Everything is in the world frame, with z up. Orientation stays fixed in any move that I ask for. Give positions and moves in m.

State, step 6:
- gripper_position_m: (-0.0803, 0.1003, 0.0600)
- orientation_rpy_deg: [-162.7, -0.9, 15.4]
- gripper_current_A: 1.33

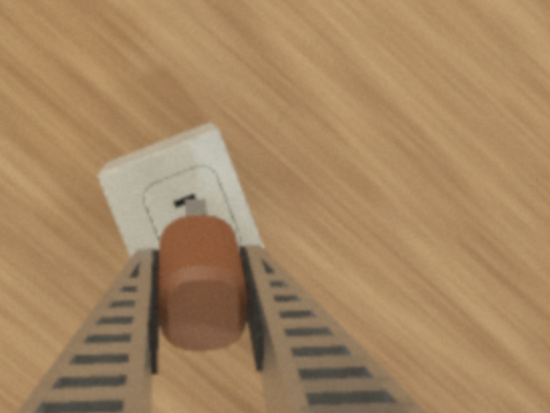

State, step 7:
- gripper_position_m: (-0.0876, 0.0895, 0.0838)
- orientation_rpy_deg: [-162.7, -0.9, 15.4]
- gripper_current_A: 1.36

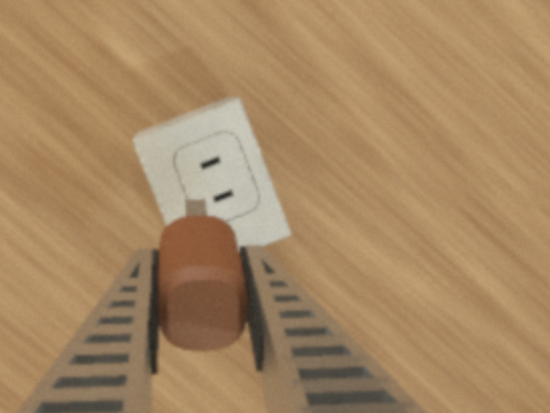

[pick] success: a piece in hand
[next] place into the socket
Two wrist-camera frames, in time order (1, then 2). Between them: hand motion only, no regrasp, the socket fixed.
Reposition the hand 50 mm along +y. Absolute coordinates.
(-0.0876, 0.1395, 0.0838)

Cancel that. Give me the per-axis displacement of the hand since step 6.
(-0.0073, -0.0108, 0.0238)
